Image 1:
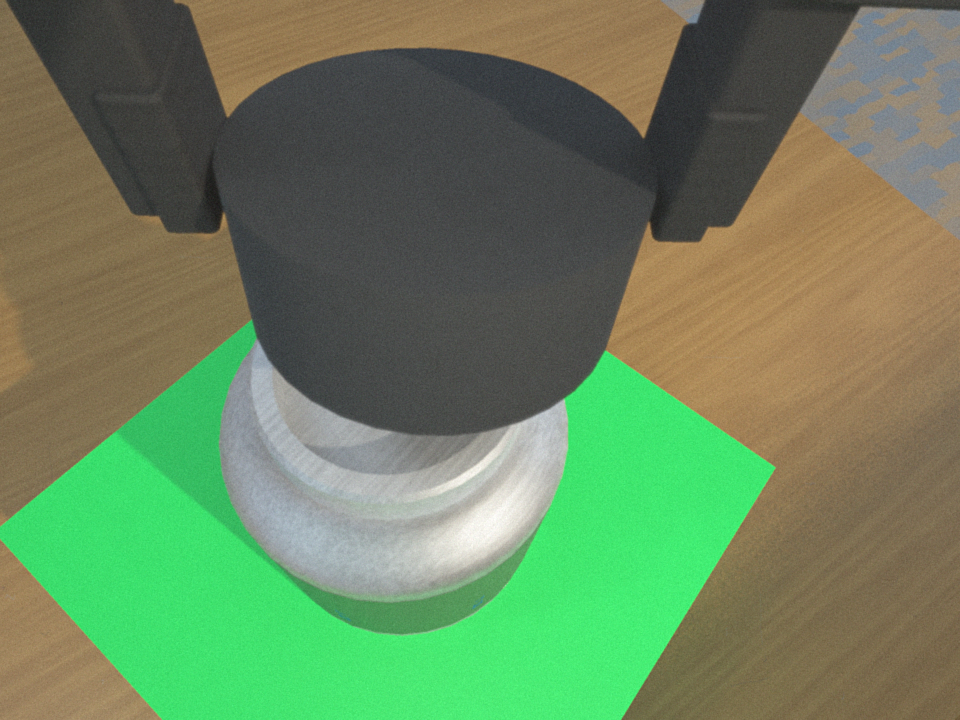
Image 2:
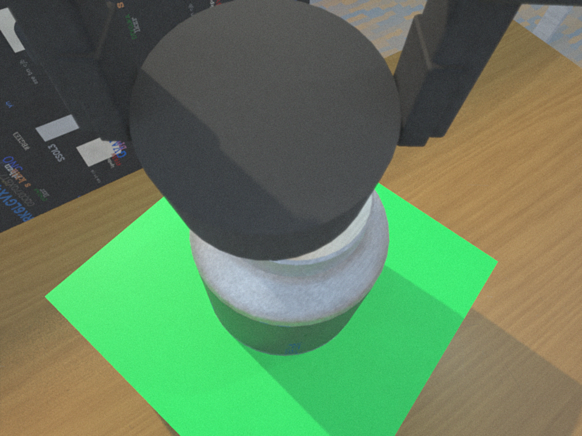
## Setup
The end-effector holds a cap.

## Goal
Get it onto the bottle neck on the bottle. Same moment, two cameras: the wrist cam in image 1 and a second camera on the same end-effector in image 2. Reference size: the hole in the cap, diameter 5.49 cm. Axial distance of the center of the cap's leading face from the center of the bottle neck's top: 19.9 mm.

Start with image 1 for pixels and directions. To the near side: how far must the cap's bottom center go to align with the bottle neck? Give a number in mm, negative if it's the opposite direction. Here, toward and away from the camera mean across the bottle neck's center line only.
2.4
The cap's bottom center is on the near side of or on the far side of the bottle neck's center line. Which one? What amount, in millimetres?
far side, 2.4 mm
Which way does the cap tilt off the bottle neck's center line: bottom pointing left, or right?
left
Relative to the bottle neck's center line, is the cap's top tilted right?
yes
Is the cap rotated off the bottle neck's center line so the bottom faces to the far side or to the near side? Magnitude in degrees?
near side, 12°
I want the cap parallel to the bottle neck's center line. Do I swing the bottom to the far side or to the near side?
far side
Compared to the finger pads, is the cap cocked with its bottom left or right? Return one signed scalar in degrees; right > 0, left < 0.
-2
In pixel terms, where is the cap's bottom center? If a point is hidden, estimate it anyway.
(436, 289)
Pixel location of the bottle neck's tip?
(390, 364)
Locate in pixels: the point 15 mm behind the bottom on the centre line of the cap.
(439, 215)
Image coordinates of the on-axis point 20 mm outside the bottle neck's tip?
(382, 304)
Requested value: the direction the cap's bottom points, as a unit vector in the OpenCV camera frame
[-0.08, 0.65, 0.75]
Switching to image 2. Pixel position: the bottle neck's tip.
(294, 188)
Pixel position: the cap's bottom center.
(269, 158)
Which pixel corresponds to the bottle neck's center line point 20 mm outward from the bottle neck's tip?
(299, 149)
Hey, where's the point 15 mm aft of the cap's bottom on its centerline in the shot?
(267, 131)
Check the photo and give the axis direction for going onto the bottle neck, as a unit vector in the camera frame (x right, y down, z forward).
[-0.06, 0.49, 0.87]
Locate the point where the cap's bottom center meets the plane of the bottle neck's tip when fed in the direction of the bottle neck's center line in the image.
(268, 196)
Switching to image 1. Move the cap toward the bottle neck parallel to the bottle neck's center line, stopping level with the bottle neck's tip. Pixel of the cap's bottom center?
(436, 350)
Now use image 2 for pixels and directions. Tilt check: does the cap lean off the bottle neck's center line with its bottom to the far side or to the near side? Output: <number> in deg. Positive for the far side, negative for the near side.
12
